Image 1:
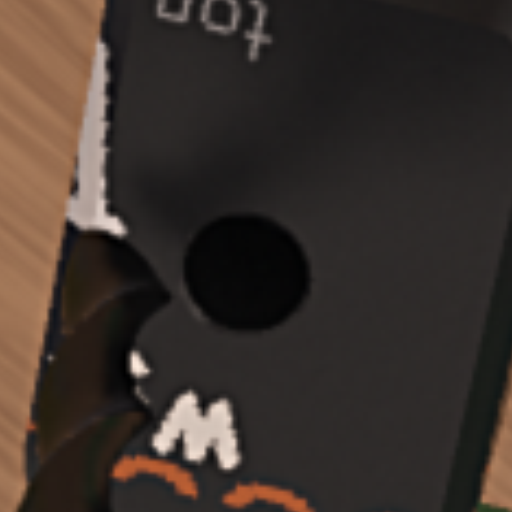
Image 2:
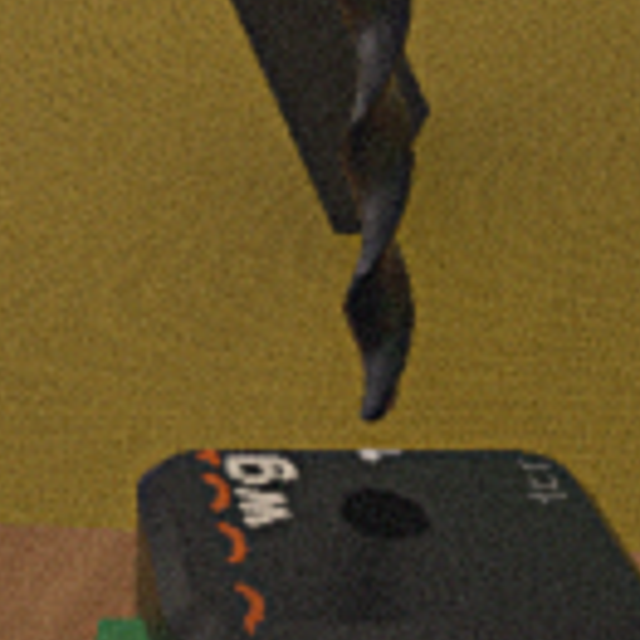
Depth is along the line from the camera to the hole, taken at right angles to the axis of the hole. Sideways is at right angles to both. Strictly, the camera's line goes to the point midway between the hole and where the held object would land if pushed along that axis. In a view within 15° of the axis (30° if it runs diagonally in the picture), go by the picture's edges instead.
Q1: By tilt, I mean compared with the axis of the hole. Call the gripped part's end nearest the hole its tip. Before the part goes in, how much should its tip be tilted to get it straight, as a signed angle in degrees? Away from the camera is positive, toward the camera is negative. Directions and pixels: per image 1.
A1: +2°

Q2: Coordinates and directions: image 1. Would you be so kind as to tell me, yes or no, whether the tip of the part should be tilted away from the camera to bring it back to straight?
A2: Yes

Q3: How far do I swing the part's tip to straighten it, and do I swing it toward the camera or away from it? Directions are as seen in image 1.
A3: 2°, away from the camera

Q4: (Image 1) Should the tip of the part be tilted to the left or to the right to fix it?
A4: The tip should be tilted to the right.

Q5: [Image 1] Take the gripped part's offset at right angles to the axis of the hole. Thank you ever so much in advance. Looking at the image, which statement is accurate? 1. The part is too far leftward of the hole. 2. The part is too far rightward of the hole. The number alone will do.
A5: 1

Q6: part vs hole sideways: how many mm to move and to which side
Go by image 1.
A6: 6.8 mm, right
